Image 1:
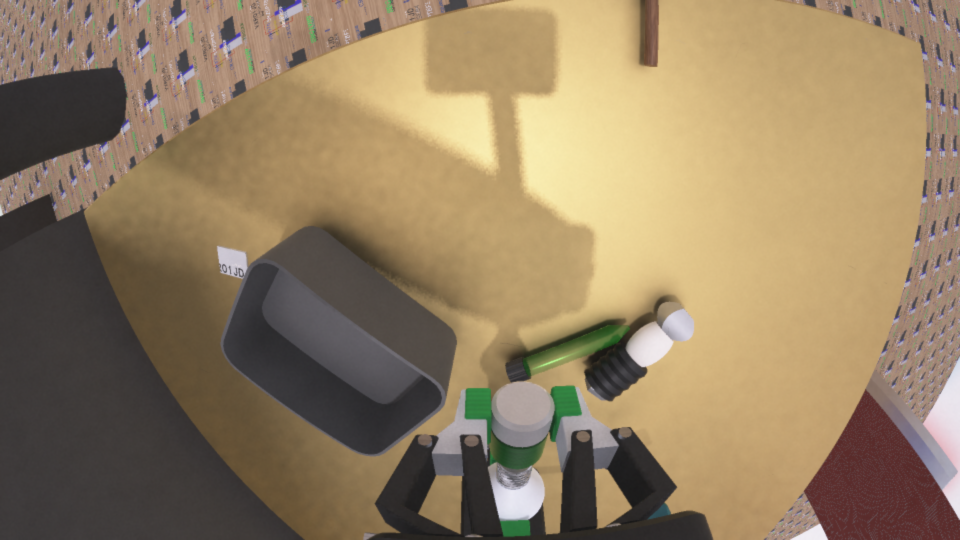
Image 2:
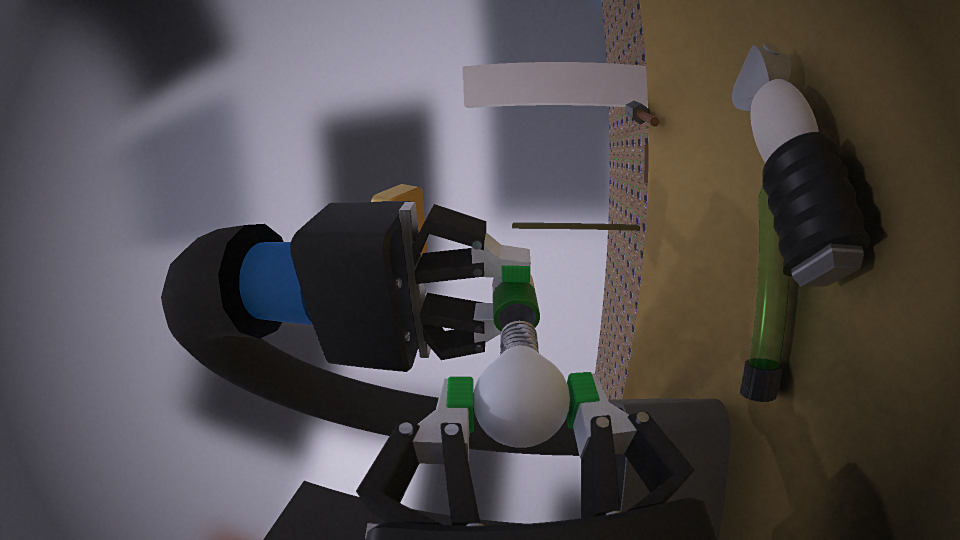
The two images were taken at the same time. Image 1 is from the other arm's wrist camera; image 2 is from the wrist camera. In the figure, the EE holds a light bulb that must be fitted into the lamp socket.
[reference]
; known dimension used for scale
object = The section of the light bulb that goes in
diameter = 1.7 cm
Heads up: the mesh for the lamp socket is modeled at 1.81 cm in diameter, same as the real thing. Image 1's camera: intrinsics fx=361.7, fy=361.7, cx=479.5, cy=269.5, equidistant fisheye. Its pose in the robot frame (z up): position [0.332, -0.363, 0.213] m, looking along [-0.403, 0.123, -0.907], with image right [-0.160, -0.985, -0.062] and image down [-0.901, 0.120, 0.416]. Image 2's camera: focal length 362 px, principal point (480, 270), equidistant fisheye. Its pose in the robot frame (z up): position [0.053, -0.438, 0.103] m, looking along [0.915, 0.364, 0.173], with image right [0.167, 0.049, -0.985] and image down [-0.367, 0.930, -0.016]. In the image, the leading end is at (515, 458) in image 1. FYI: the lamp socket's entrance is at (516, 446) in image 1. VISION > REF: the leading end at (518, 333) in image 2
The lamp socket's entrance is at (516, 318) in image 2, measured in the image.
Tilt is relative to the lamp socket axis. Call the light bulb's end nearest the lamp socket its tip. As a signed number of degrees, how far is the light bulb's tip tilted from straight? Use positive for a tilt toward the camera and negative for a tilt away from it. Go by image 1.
-2°
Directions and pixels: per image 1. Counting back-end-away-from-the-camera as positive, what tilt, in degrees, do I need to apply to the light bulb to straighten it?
2 degrees
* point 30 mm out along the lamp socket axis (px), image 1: (511, 474)
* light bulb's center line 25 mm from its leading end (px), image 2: (520, 374)
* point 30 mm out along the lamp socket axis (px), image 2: (521, 363)
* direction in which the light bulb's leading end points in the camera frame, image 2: [0.05, -0.52, 0.85]
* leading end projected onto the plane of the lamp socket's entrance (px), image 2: (516, 317)
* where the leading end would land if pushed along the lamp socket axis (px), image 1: (517, 446)
